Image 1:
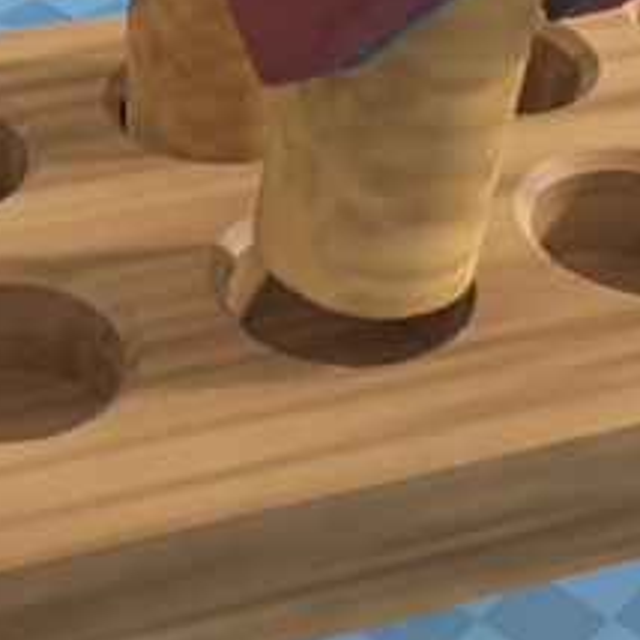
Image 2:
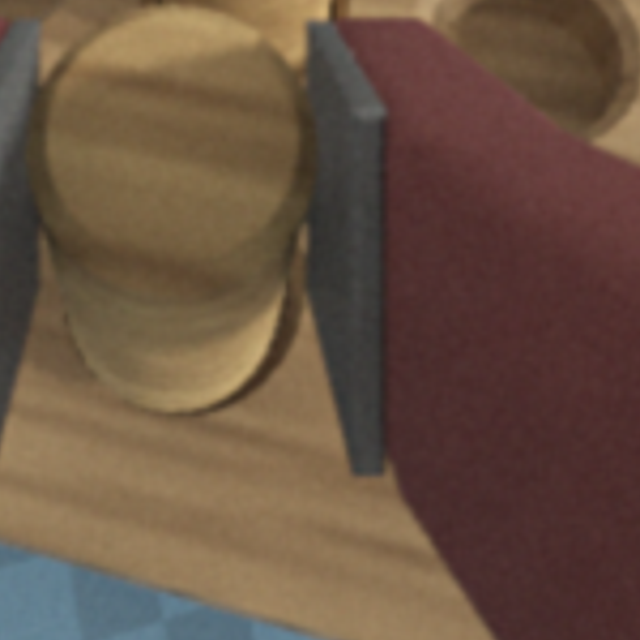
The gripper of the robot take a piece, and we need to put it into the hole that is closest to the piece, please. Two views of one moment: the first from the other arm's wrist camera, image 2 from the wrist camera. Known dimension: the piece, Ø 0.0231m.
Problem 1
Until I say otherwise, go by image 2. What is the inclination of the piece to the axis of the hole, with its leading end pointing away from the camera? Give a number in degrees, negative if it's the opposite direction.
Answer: 2

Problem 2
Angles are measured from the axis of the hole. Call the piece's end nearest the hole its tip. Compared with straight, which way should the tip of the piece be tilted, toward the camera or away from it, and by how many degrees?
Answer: Toward the camera, 2°

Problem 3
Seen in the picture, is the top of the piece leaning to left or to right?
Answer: right

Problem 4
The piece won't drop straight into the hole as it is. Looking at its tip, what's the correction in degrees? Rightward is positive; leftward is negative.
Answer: +5°

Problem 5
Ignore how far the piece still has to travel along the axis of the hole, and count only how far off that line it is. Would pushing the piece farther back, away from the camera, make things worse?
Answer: No

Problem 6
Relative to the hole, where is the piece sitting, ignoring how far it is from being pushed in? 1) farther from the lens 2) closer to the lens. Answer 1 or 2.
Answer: 2

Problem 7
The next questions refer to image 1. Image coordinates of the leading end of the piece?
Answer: [359, 261]

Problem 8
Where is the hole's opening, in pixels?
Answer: [341, 278]

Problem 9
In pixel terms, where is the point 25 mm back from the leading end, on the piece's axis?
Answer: [403, 52]

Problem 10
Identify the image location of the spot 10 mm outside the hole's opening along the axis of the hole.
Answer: [348, 202]

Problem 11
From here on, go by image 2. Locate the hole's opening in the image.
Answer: [182, 275]

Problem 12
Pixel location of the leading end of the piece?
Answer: [172, 295]

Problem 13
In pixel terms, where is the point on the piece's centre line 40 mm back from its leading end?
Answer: [172, 167]

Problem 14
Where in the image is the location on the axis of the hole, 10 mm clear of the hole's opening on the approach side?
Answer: [174, 248]

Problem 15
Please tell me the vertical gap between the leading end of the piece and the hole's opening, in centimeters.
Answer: 0.49 cm

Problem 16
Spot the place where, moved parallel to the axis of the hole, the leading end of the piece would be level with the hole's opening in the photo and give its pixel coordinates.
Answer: [176, 307]

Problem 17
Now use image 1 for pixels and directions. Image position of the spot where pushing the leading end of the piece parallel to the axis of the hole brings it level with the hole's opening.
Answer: [355, 298]

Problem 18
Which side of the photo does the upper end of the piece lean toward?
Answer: The right.
